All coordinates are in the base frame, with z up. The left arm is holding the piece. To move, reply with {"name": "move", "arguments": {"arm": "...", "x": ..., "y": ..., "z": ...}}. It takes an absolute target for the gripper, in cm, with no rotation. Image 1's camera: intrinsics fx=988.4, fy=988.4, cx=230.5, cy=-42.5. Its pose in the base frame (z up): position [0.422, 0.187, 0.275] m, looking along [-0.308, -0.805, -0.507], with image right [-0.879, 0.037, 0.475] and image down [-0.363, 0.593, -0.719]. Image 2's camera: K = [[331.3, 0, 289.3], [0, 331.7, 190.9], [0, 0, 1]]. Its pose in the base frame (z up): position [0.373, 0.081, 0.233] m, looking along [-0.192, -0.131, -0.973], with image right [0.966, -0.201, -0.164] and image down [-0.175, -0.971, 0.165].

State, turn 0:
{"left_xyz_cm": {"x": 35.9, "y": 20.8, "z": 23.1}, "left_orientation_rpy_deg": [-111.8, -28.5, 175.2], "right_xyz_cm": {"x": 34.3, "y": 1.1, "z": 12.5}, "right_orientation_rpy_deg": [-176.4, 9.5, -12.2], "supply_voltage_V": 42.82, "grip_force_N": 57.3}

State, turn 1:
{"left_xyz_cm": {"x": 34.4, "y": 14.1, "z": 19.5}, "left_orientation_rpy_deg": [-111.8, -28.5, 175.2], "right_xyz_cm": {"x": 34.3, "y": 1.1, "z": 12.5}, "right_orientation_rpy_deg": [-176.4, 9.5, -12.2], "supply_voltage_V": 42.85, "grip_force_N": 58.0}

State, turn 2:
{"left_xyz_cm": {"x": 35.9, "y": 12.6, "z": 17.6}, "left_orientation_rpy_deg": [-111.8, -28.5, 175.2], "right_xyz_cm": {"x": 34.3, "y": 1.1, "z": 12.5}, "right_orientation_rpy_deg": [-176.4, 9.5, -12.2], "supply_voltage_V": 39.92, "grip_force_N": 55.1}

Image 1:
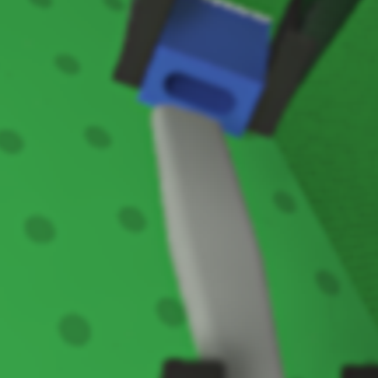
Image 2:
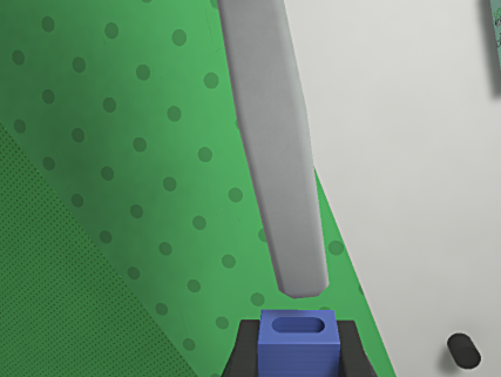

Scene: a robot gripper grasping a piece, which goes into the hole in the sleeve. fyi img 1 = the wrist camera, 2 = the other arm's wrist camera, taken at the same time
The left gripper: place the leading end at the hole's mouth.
{"name": "move", "arguments": {"arm": "left", "x": 35.4, "y": 11.4, "z": 17.3}}

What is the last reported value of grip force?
55.1 N
